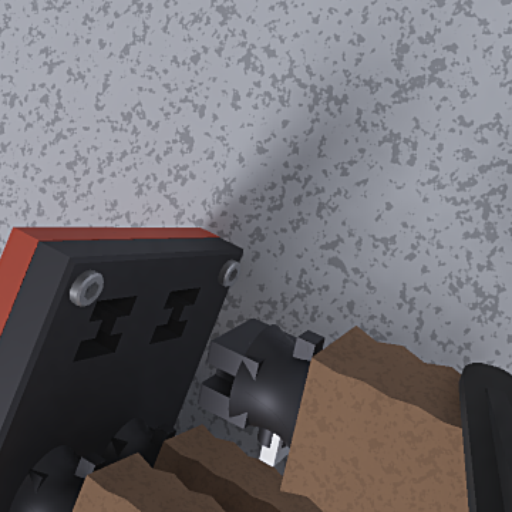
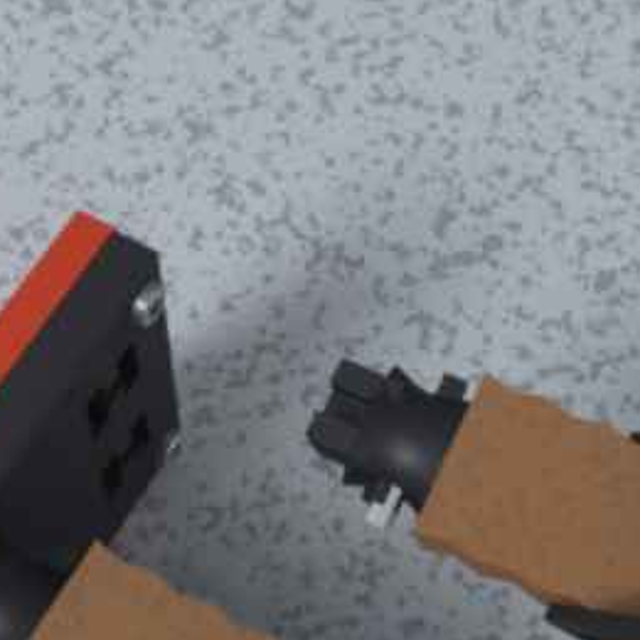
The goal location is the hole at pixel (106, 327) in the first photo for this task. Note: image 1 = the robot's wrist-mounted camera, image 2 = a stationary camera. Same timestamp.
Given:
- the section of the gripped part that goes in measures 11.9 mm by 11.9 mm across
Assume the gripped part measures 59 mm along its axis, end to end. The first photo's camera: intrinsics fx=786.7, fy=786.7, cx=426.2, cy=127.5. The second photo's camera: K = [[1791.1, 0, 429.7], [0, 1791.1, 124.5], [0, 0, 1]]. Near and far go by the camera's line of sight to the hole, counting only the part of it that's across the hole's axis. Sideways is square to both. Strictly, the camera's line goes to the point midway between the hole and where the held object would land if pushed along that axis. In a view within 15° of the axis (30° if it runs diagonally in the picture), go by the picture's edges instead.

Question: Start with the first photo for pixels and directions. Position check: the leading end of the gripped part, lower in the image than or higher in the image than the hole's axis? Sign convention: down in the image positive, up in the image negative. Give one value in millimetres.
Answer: -4.8
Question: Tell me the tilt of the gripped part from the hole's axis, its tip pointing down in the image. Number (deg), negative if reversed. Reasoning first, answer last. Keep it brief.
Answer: Tip at (224, 359)
30 mm back along its center line: (378, 433)
If it were straight, that would be at (377, 440)
The difference has a component of 6.2 px up in the image
At about 6.69 px/mm, that's 6.2 / 6.69 = 0.9 mm
Its rear end leans asin(0.9 / 30) = 2° that way, so its tip points down in the image
So: +2
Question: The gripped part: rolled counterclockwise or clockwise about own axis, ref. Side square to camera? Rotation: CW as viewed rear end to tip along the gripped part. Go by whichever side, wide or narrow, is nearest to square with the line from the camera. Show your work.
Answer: Across its tip, its midline runs from (218, 388) to (231, 329)
Square to the camera, that would run from (208, 391) to (240, 328)
So it's rolled about 34° counterclockwise
So: Counterclockwise
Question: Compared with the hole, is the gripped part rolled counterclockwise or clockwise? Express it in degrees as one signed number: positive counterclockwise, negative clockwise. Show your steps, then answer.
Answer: Across its tip, its midline runs from (218, 388) to (231, 329)
Matched to the hole, that would run from (213, 390) to (235, 327)
So it's rolled about 14° counterclockwise
So: +14
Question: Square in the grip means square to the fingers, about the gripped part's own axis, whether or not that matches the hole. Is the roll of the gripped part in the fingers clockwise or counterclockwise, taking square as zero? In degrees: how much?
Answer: 0°
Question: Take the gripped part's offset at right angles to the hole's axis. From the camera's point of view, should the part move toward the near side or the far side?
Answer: Toward the far side.
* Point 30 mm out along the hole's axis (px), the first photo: (232, 396)
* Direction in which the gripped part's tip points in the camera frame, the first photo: [-0.90, -0.30, 0.33]
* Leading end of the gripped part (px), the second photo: (328, 406)
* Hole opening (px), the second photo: (113, 390)
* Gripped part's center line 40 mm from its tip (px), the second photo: (594, 524)
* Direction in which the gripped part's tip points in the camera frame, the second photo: [-0.91, -0.36, 0.22]
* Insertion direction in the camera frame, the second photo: [-0.88, -0.42, 0.21]
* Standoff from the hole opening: 30.3 mm
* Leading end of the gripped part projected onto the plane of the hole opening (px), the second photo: (143, 310)
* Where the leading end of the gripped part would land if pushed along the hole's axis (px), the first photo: (89, 287)
